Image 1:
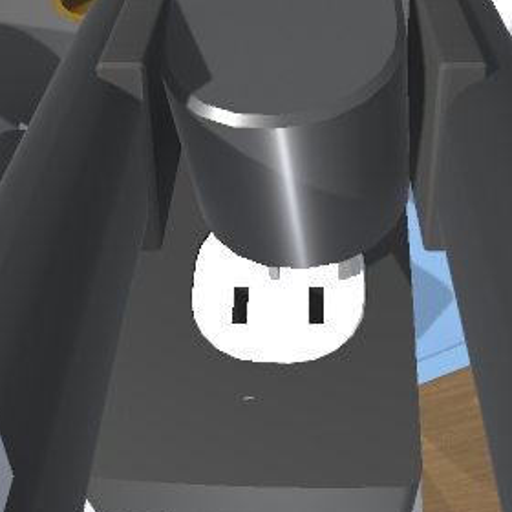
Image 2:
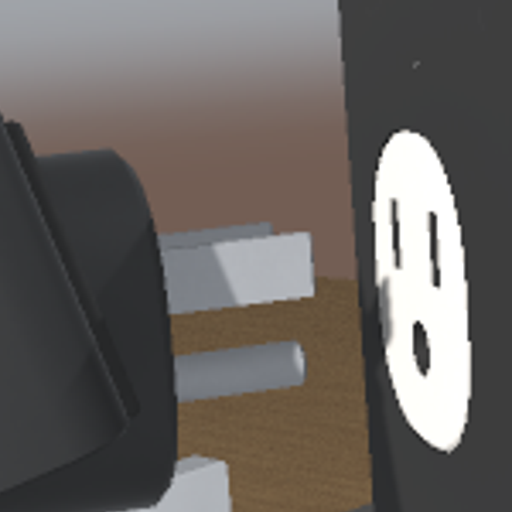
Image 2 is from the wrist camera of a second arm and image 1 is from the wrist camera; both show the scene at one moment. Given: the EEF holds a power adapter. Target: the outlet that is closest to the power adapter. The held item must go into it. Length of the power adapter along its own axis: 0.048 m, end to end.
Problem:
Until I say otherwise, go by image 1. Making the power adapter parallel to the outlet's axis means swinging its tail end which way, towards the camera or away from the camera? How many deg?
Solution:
0°
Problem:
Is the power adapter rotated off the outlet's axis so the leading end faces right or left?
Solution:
Right
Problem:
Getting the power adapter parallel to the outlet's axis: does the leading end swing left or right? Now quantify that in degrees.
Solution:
Left, 4°
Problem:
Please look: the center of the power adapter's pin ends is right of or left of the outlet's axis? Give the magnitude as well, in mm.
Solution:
Right, 6 mm
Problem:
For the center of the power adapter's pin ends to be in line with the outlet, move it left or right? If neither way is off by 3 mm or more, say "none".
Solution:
Left
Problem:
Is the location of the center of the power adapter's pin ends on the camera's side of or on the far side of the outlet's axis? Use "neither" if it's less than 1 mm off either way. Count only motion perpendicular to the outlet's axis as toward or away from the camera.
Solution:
neither
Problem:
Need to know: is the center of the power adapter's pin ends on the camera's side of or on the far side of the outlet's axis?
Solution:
Far side
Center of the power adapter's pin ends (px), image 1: (314, 237)
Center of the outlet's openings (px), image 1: (279, 280)
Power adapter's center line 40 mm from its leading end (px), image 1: (287, 59)
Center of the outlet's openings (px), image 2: (417, 291)
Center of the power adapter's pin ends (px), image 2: (296, 306)
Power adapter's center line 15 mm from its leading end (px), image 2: (156, 324)
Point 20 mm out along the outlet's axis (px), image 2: (224, 315)
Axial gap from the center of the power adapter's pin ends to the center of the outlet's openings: 11 mm
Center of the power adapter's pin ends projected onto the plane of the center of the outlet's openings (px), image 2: (399, 293)
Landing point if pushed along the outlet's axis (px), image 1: (315, 274)
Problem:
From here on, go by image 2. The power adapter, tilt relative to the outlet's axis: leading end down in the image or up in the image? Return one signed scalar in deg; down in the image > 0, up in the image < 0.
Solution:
0
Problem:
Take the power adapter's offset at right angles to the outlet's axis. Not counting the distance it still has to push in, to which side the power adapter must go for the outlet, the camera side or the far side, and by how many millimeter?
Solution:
To the camera side, 6 mm.
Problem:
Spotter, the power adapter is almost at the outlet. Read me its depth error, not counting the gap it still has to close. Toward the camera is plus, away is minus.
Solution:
-6 mm
